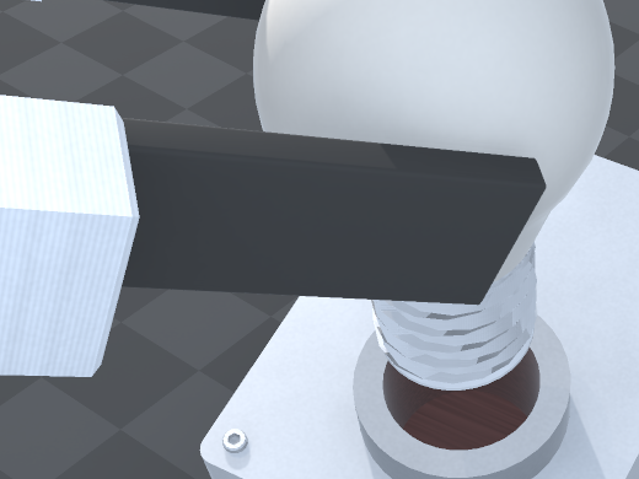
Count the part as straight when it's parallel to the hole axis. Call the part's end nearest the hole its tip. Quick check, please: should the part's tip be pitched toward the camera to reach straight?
No

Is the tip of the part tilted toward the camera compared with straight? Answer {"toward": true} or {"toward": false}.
{"toward": true}

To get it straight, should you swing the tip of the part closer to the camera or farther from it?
farther
